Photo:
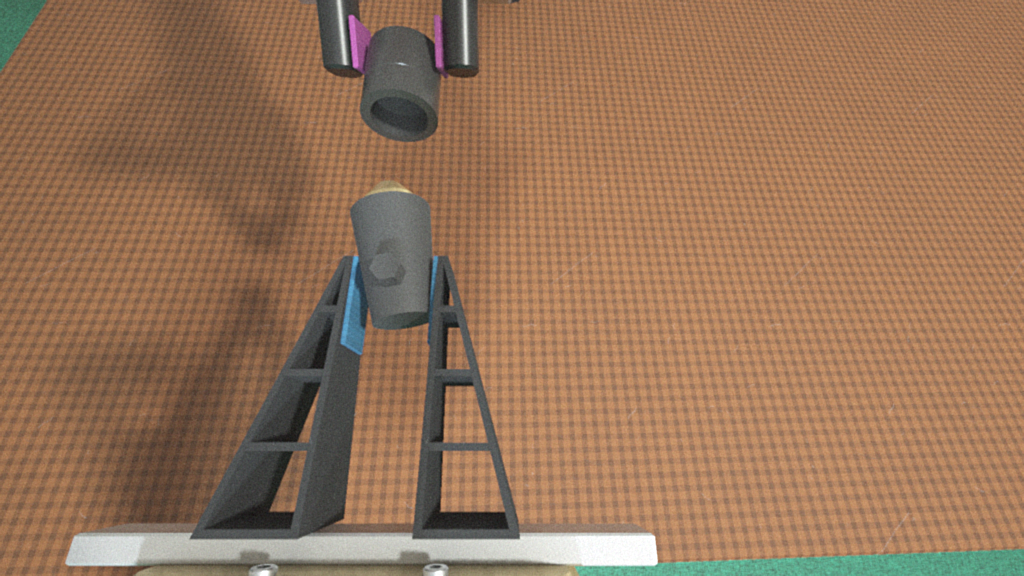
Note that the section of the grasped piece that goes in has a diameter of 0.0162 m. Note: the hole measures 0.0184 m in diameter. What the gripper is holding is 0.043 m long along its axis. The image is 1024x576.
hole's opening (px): (399, 117)
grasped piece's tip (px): (388, 187)
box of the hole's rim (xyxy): [370, 96, 428, 136]
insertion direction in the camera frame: [0.00, -0.95, 0.32]
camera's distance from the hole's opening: 14.9 cm
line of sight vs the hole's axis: 51.2°
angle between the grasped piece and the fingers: 11.9°
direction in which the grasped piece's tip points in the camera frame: [-0.20, -0.93, 0.31]

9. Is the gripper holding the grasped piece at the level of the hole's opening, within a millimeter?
no
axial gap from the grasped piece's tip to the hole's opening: 25.4 mm
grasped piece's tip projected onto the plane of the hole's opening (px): (395, 119)

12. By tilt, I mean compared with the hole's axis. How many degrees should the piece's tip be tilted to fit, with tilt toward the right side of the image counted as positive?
10.9°

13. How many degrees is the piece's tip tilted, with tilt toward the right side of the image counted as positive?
-10.9°

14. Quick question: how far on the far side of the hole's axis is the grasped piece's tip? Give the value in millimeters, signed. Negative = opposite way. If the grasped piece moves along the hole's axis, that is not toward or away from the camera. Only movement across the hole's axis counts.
1.1

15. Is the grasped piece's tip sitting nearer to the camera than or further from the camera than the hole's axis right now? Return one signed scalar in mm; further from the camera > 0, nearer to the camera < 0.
1.1

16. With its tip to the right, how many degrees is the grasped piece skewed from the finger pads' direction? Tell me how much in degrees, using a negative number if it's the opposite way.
-11.4
